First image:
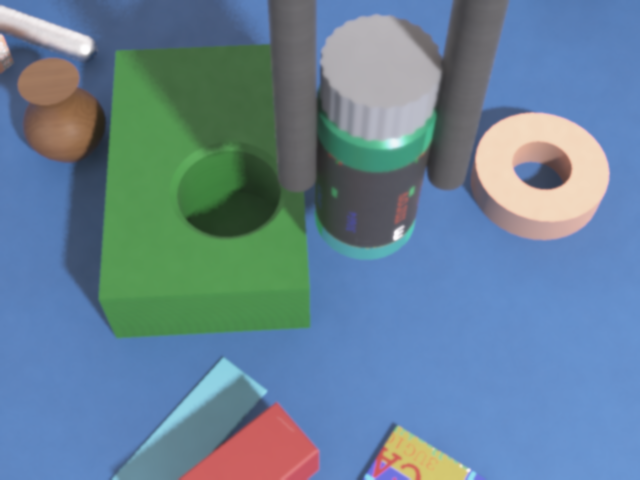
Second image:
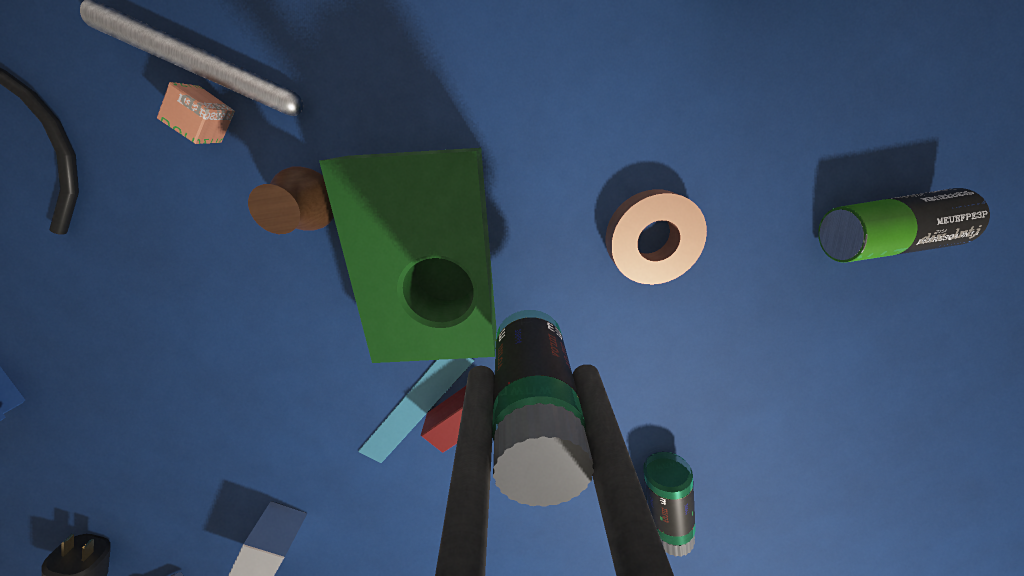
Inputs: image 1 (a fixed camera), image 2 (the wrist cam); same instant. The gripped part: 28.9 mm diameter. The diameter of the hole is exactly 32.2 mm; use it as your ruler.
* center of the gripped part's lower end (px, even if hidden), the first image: (364, 219)
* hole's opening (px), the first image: (228, 188)
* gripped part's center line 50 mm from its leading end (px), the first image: (375, 112)
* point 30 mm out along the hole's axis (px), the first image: (219, 129)
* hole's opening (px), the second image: (437, 293)
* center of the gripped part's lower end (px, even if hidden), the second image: (528, 336)
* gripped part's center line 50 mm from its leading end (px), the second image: (537, 420)
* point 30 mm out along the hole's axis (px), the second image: (422, 327)
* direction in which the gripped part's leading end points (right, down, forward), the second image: [-0.02, -0.42, 0.91]
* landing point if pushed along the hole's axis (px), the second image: (527, 325)
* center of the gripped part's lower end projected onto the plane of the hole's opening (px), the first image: (362, 235)
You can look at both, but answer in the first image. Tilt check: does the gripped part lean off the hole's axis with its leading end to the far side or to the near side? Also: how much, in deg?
far side, 1 degree
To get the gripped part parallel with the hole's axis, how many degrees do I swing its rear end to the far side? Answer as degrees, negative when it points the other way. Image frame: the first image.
+1
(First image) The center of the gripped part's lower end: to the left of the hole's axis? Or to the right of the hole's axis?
right
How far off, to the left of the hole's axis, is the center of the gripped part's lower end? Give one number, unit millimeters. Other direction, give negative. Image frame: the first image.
-40.2
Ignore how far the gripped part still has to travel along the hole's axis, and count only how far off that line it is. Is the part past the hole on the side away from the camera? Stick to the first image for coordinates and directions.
No
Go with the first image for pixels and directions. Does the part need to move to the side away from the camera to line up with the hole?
Yes
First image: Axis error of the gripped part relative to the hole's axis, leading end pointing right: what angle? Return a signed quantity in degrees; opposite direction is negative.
0
